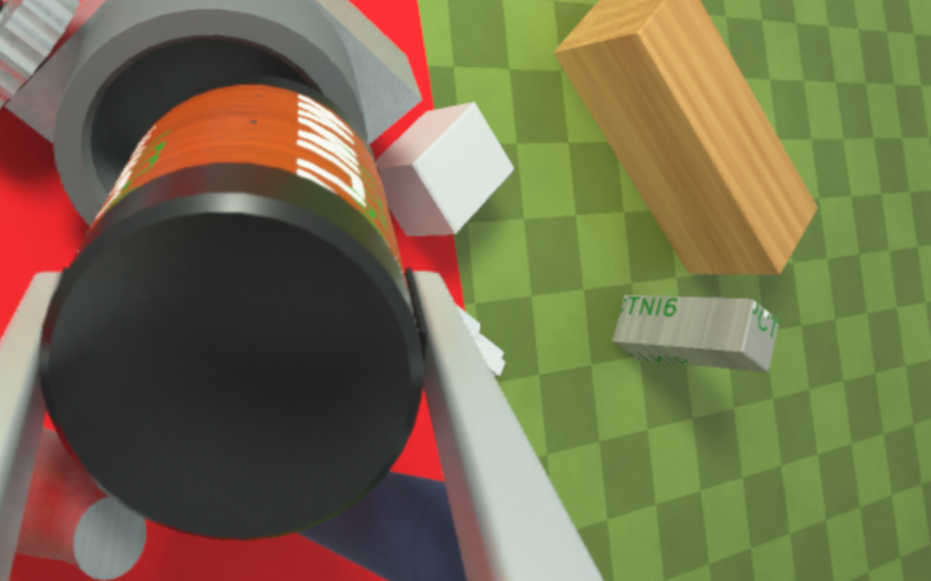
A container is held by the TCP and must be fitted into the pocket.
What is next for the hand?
Tilt the container's tail end 3.9° right and 14.1° away from the camera, pivoting on its leading end. Shift the container 1.03 cm left and 0.19 cm toward the camera. Then push it straight in.
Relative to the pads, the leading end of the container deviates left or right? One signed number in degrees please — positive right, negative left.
3.8
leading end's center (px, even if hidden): (254, 195)
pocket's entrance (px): (210, 153)
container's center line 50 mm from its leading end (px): (240, 289)
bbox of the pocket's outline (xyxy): [89, 43, 330, 249]
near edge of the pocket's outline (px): (209, 43)
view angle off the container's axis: 19.5°
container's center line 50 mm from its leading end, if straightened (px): (259, 348)
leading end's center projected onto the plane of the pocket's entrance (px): (253, 160)
